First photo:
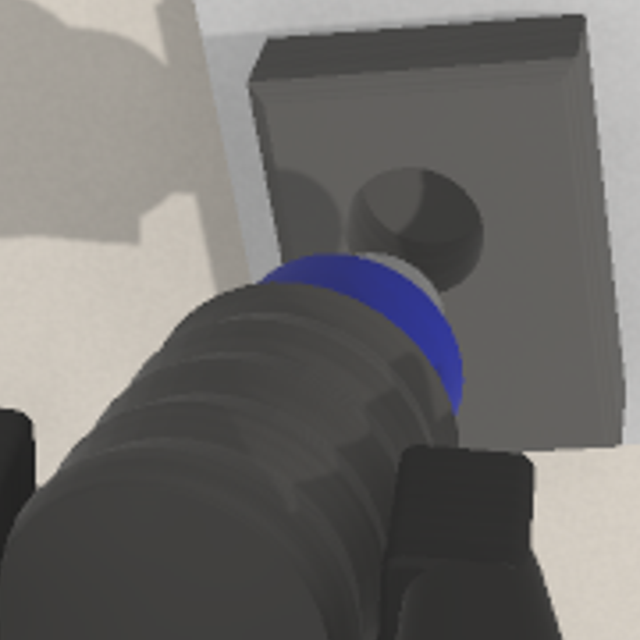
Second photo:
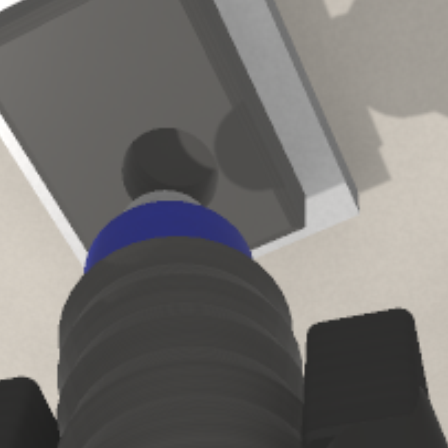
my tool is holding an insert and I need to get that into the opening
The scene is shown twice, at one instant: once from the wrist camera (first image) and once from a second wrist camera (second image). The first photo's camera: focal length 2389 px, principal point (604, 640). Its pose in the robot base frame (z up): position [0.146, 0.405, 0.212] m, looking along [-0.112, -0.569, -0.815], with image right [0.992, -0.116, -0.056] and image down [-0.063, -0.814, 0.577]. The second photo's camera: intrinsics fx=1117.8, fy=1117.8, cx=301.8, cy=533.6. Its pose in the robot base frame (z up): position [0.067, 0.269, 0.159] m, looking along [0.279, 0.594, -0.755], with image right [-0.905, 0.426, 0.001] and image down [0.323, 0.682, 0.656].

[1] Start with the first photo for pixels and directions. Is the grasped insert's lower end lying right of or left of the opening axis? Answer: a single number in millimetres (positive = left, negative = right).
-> 1

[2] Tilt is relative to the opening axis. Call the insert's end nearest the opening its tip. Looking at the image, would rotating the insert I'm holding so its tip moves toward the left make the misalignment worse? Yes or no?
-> No

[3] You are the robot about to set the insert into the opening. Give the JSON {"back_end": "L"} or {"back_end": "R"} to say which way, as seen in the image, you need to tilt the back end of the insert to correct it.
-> {"back_end": "R"}
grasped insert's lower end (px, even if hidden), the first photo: (380, 315)
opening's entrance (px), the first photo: (414, 232)
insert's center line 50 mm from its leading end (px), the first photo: (185, 608)
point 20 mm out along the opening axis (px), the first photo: (384, 340)
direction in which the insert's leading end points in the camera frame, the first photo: [0.18, -0.50, 0.85]
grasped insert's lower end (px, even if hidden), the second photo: (165, 233)
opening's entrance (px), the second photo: (170, 175)
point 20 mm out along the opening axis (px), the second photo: (154, 247)
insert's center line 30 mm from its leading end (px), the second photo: (181, 381)
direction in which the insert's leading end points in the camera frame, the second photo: [-0.14, -0.68, 0.72]
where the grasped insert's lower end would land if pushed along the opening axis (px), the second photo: (176, 175)
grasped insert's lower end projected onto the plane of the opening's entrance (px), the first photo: (405, 229)
